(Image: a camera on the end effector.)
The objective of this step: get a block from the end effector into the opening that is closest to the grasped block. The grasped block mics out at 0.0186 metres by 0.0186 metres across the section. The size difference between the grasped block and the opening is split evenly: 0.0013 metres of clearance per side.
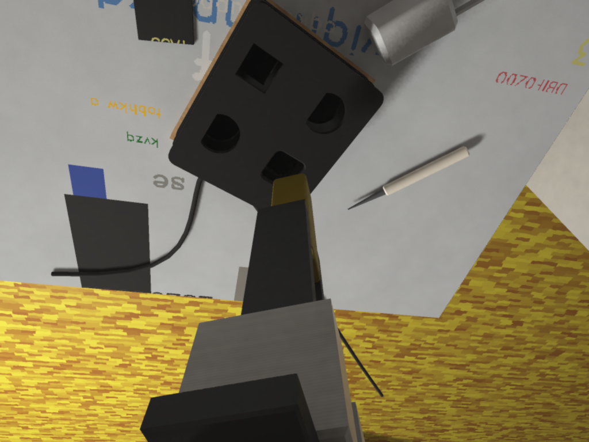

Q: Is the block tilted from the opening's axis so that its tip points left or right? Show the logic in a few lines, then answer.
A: Tip at (292, 190)
10 mm back along its center line: (292, 198)
If it were straight, that would be at (294, 200)
The difference has a component of 1.4 px left
At about 1.84 px/mm, that's 1.4 / 1.84 = 0.8 mm
Its rear end leans asin(0.8 / 10) = 5° that way, so its tip points right
Final answer: right

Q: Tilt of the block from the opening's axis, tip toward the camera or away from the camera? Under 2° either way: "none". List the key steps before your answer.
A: If it were straight, the block would be seen about 31° from end-on
It's seen about 24° from end-on
Its rear end leans 31 - 24 = 7° toward the camera, so its tip points away from the camera
Final answer: away

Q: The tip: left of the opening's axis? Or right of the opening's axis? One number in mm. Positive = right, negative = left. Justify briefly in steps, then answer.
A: Tip at (292, 190), opening at (283, 171)
Gap along the axis ≈ 27.2 mm
Pushed straight in, it lands at (288, 169)
Its miss has a component of 5.3 px right
Scale that way ≈ 1.61 px/mm
Offset = 5.3 / 1.61 = 3.3 mm
Final answer: 3.3

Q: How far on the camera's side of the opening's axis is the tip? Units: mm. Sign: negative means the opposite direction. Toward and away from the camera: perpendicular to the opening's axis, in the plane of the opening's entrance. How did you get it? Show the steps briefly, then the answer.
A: Tip at (292, 190), opening at (283, 171)
Gap along the axis ≈ 27.2 mm
Pushed straight in, it lands at (288, 169)
Its miss has a component of 1.1 px toward the camera
Scale that way ≈ 1.44 px/mm
Offset = 1.1 / 1.44 = 0.8 mm
Final answer: 0.8
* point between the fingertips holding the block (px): (289, 235)
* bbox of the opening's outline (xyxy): [259, 149, 306, 191]
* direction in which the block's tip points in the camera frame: [0.00, -0.46, 0.89]
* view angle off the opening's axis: 28°
